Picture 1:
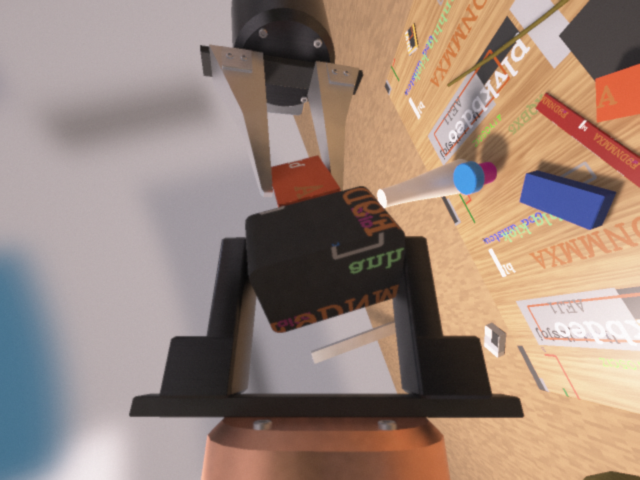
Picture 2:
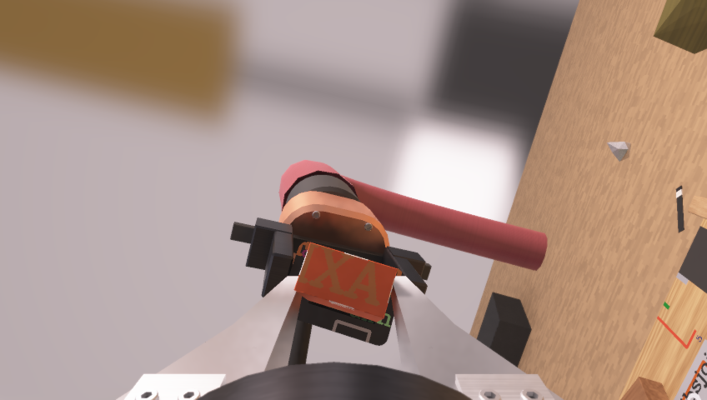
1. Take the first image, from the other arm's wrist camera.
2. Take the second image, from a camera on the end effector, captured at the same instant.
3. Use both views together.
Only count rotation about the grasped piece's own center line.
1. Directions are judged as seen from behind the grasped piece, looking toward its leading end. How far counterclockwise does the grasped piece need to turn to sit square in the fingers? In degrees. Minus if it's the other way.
17
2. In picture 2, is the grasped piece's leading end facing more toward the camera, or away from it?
away
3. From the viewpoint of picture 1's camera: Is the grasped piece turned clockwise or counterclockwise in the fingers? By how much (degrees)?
17° counterclockwise
